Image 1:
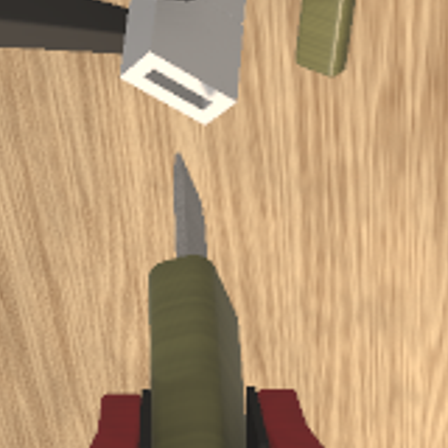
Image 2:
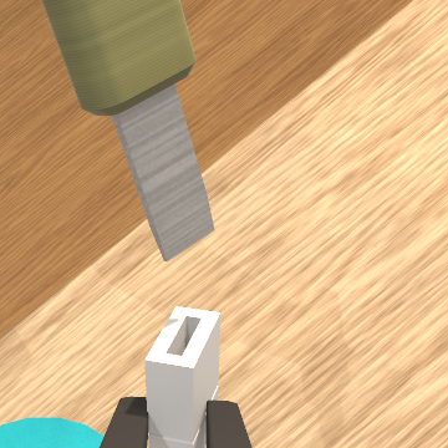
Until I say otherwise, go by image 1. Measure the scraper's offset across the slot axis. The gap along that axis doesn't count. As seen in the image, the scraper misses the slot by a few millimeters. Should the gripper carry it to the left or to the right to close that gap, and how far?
To the left, 4 mm
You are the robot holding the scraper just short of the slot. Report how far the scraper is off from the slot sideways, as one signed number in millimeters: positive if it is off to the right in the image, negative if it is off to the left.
+4 mm
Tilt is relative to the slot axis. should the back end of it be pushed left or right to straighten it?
left
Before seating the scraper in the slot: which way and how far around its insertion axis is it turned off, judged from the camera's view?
clockwise 33°
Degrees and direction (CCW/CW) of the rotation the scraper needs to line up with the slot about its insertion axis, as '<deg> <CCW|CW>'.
33 CCW
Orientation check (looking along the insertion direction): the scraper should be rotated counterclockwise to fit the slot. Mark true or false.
True
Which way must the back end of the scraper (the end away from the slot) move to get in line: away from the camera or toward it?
Away from the camera
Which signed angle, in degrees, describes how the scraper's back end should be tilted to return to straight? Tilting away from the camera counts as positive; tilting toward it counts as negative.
+15°
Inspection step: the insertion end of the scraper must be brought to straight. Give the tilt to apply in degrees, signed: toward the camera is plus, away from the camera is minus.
15°
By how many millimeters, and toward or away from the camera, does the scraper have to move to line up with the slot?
3 mm toward the camera.
